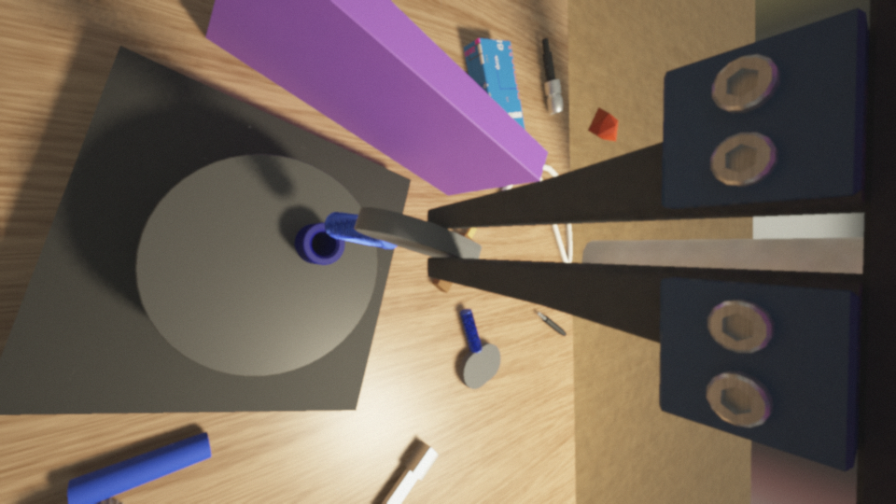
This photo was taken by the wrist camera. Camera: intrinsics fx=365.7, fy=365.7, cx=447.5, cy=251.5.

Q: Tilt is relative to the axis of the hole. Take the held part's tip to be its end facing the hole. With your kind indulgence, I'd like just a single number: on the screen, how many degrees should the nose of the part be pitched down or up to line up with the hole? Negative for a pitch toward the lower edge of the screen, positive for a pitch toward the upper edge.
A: -8°
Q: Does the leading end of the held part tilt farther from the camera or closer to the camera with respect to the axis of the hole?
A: closer
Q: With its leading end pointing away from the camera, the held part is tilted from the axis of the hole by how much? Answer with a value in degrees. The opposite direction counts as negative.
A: -9
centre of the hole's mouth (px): (325, 243)
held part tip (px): (335, 224)
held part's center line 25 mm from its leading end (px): (375, 231)
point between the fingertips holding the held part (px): (434, 243)
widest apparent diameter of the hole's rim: 26 px
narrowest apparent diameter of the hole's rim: 25 px
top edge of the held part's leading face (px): (335, 212)
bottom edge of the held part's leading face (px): (335, 237)
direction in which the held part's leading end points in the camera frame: [-0.74, -0.14, 0.65]
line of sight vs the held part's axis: 32°
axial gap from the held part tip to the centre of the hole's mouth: 11 mm
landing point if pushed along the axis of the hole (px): (324, 225)
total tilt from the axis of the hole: 12°
